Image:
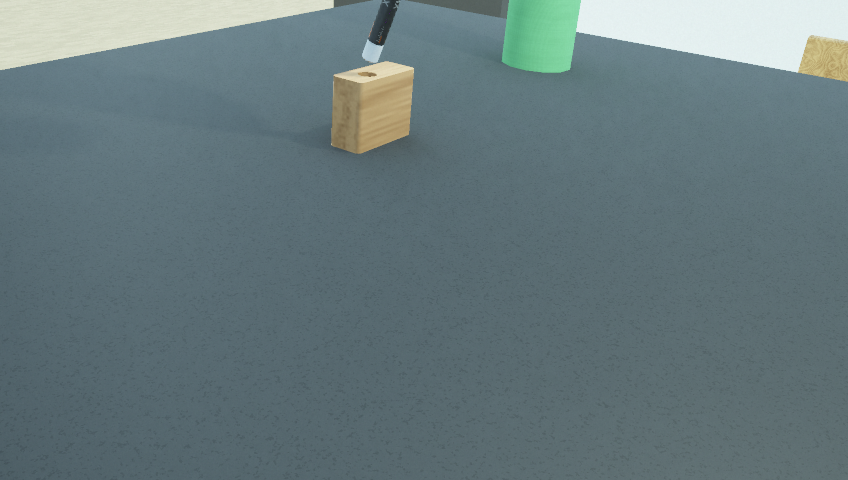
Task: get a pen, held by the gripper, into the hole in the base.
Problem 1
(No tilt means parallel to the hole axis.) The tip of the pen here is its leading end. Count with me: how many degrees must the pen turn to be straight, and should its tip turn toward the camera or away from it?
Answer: 7.7 degrees, toward the camera.

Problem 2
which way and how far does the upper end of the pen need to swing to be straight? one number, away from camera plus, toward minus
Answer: +7.7°

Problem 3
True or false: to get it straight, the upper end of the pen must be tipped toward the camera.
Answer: False

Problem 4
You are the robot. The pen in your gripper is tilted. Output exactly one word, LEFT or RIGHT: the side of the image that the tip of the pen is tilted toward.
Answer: LEFT

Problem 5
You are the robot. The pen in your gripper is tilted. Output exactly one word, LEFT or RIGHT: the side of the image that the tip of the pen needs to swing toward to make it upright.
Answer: RIGHT
